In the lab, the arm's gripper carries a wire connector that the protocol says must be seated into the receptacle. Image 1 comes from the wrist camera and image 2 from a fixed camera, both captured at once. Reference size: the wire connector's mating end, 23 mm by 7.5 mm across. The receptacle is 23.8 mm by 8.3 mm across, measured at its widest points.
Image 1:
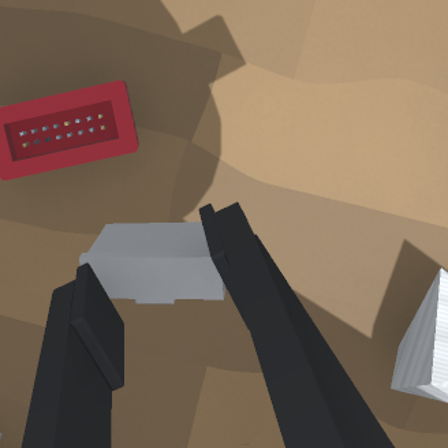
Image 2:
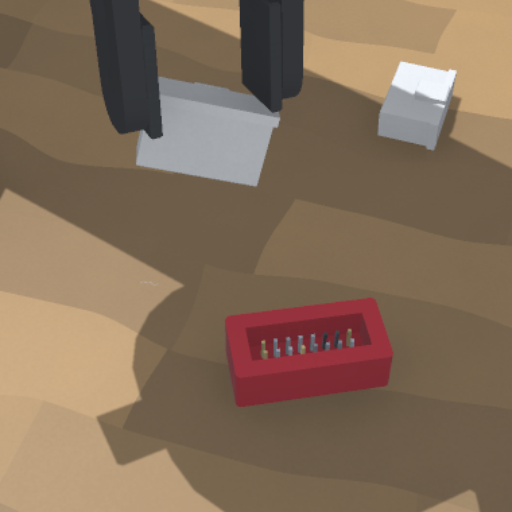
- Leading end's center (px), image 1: [168, 240]
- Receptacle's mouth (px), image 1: [61, 131]
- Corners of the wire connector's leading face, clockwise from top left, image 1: [106, 223], [228, 220], [231, 257], [112, 258]
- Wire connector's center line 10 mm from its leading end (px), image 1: [156, 264]
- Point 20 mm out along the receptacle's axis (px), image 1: [49, 137]
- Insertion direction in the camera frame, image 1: [0.05, -0.22, 0.98]
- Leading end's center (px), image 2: [196, 167]
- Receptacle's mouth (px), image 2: [308, 336]
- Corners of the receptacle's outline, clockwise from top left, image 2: [245, 327], [362, 312], [372, 344], [252, 360]
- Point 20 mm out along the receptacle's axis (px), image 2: [313, 266]
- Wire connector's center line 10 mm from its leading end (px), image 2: [207, 121]
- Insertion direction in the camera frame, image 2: [-0.06, 0.72, 0.69]
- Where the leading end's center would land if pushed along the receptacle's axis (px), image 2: [200, 262]
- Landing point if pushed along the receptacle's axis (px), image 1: [166, 216]
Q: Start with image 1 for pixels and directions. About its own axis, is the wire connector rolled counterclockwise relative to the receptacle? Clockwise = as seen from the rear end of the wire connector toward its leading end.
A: No
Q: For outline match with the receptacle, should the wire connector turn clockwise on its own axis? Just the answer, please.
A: No
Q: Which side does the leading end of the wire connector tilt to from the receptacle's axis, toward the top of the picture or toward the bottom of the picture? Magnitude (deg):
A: Up, 15 degrees
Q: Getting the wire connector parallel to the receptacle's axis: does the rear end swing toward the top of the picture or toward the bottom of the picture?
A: Up
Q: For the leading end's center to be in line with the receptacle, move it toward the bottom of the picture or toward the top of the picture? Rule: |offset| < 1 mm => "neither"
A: Up
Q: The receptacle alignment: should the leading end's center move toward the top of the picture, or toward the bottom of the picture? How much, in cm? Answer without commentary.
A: Up, 1.8 cm
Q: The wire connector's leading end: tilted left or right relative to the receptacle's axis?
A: Right
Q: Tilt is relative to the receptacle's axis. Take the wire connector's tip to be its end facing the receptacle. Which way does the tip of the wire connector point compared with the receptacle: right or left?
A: Right
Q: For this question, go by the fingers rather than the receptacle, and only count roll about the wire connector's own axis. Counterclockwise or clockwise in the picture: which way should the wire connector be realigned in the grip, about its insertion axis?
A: counterclockwise
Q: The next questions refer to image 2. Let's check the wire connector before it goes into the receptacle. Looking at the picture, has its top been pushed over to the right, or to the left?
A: Right
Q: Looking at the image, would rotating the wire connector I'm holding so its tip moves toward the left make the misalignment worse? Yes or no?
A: Yes
